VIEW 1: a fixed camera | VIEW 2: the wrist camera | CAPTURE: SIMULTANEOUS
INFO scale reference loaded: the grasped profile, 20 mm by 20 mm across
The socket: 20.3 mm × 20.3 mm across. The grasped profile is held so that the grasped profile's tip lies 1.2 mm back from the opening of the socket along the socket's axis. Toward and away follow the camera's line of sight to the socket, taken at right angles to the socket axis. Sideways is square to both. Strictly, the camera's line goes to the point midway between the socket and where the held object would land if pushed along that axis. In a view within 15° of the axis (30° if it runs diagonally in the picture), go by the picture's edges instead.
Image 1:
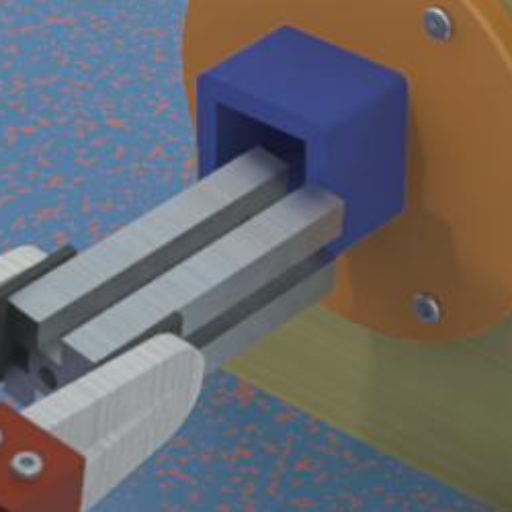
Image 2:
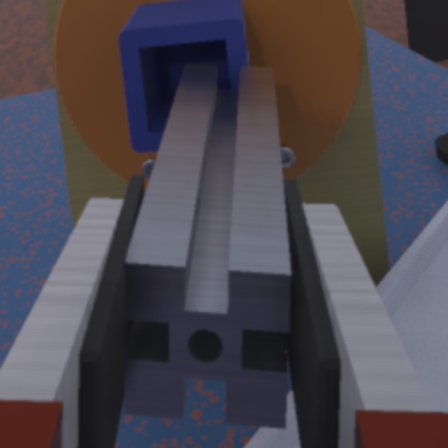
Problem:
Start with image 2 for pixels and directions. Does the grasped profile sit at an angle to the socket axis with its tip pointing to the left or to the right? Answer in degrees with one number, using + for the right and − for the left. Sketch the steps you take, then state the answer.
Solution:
Tip at (228, 107)
50 mm back along its center line: (210, 287)
If it were straight, that would be at (225, 276)
The difference has a component of 13.3 px to the left
At about 7.33 px/mm, that's 13.3 / 7.33 = 1.8 mm
Its back end leans asin(1.8 / 50) = 2° that way, so its tip points to the right
Answer: 2

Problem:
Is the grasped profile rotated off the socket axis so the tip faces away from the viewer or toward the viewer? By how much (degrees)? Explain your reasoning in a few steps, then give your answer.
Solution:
Tip at (228, 107)
50 mm back along its center line: (210, 287)
If it were straight, that would be at (225, 276)
The difference has a component of 13.1 px away from the viewer
At about 7.04 px/mm, that's 13.1 / 7.04 = 1.9 mm
Its back end leans asin(1.9 / 50) = 2° that way, so its tip points toward the viewer
Answer: toward, 2°

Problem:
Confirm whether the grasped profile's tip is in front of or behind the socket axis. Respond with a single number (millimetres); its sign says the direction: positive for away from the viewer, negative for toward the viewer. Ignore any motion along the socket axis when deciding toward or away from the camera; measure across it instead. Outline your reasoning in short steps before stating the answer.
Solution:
Image 2: tip at (228, 107), socket at (186, 86)
Image 1: tip at (295, 218), socket at (260, 170)
Let g be the gap along the axis, d the offset away from image 2's camera, and s the offset to the right in image 2
s ≈ 10.0 mm
In image 2 it looks 2.7 mm out along the axis: 0.4 g + 0.91 d - 0.09 s = 2.7
In image 1 it looks -0.8 mm out along the axis: 0.77 g + 0.54 d - 0.35 s = -0.8
Solving: g = 1.1 mm, d = 3.5 mm
Answer: 3.5

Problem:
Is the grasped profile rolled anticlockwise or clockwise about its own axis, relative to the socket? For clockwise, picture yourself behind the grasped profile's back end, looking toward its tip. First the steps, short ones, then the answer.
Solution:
Across its tip, its midline runs from (184, 105) to (272, 110)
Matched to the socket, that would run from (185, 111) to (271, 104)
So it's rolled about 8° clockwise
Answer: clockwise

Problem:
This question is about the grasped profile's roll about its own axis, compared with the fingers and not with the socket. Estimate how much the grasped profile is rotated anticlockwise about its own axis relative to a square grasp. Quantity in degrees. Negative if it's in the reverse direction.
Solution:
0
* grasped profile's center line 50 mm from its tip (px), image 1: (86, 352)
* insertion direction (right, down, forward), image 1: [0.63, -0.37, 0.69]
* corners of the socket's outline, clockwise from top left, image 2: (138, 47), (225, 39), (235, 125), (148, 133)
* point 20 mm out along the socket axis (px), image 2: (178, 129)
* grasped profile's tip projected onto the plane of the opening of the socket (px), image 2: (228, 105)
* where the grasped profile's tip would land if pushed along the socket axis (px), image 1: (300, 215)
